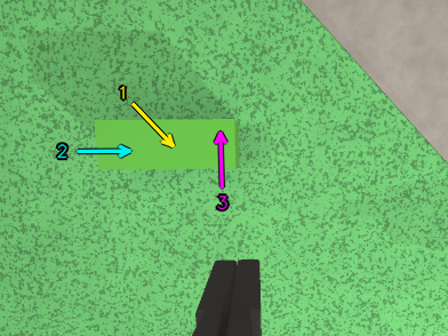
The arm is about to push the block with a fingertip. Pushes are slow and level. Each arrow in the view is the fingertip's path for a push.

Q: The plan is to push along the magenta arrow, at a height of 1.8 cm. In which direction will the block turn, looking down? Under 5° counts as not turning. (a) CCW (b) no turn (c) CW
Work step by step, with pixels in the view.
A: The push goes from [222, 186] to [220, 133].
In the view, it goes mostly up.
The center of mass is at [175, 144].
The push's line passes right of the center of mass.
Pushing up, right of the center of mass, turns it counterclockwise.
Answer: a
